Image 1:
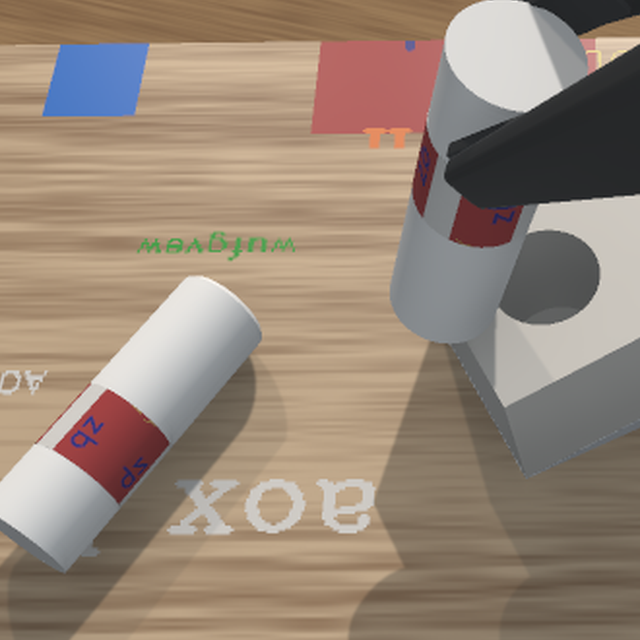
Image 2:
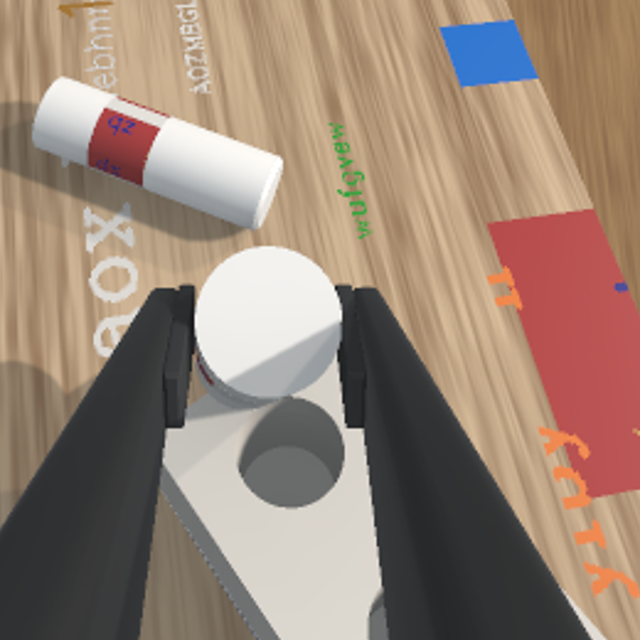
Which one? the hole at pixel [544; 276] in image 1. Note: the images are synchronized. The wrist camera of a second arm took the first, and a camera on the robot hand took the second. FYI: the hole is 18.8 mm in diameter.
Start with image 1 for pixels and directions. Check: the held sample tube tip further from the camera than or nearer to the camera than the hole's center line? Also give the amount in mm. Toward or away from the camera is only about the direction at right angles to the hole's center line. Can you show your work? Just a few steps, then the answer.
Image 1: tip at (442, 299), hole at (544, 276)
Image 2: tip at (245, 357), hole at (289, 450)
Let g be the gap along the axis, d the offset away from image 1's camera, and s the offset to the right in image 1
s ≈ -17.4 mm
In image 1 it looks -0.2 mm out along the axis: 0.55 g + 0.83 d + 0.07 s = -0.2
In image 2 it looks -8.8 mm across the axis (right is positive): 0.89 d + 0.46 s = -8.8
Solving: g = 3.2 mm, d = -0.9 mm
Answer: nearer, 0.9 mm
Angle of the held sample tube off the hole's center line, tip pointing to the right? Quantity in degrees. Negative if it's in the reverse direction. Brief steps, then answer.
Tip at (442, 299)
50 mm back along its center line: (506, 89)
If it were straight, that would be at (368, 90)
The difference has a component of 133.7 px to the right
At about 7.87 px/mm, that's 133.7 / 7.87 = 17.0 mm
Its tail end leans asin(17.0 / 50) = 20° that way, so its tip points to the left
Answer: -20
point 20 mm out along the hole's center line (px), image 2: (291, 405)
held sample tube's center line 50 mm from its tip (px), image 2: (265, 325)
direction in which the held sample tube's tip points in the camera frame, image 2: [-0.07, 0.35, 0.93]
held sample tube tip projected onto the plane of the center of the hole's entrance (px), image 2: (245, 364)
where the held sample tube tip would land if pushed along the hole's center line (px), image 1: (446, 308)
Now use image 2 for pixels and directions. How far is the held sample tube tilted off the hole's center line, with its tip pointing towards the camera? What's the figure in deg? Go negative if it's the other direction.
-20
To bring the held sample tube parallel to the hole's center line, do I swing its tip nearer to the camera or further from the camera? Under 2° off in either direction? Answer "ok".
nearer
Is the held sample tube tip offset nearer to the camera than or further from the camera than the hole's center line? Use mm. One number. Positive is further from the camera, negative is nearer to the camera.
15.6
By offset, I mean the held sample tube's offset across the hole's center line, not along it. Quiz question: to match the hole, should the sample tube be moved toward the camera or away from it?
Toward it
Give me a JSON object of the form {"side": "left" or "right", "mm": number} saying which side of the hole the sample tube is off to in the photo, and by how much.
{"side": "left", "mm": 7.7}
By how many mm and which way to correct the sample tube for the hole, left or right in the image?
7.7 mm right
